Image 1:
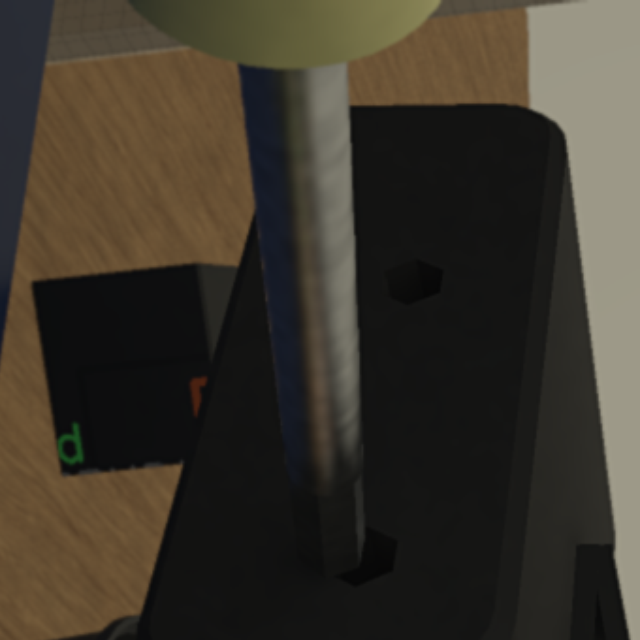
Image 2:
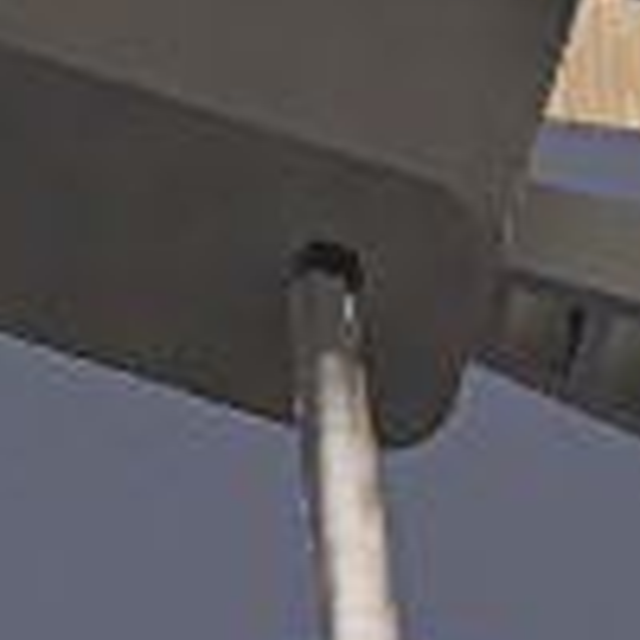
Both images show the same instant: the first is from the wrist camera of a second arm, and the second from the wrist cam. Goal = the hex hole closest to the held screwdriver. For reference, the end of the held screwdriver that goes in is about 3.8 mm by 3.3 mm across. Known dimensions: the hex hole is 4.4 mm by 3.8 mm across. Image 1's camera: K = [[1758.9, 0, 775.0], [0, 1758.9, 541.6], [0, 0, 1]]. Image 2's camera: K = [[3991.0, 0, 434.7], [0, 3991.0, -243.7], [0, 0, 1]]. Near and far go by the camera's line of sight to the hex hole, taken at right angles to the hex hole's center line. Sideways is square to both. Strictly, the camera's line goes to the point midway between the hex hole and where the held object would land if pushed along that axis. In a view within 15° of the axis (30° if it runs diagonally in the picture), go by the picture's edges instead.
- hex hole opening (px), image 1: (361, 556)
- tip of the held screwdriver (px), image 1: (331, 549)
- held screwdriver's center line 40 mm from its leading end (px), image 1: (292, 56)
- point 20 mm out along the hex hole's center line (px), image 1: (280, 286)
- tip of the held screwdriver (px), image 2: (319, 298)
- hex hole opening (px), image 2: (328, 270)
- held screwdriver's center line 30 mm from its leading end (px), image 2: (352, 581)
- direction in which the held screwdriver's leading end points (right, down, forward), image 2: [-0.08, -0.33, 0.94]
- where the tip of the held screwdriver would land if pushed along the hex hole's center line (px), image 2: (321, 292)
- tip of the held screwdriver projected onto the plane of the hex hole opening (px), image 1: (333, 556)
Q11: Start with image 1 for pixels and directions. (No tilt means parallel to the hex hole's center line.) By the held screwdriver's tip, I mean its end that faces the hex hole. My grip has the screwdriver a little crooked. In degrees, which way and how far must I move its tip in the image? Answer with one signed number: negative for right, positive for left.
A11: -6°
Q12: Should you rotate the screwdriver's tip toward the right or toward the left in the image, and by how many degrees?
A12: Toward the right, 6°
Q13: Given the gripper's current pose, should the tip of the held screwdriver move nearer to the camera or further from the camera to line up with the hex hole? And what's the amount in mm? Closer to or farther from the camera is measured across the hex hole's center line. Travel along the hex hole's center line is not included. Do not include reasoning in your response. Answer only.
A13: nearer, 0.6 mm
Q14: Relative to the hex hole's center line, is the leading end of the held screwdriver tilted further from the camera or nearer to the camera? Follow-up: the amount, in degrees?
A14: further, 16 deg
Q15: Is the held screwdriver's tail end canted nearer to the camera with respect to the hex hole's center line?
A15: yes
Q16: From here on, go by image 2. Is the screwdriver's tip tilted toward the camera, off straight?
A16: No.
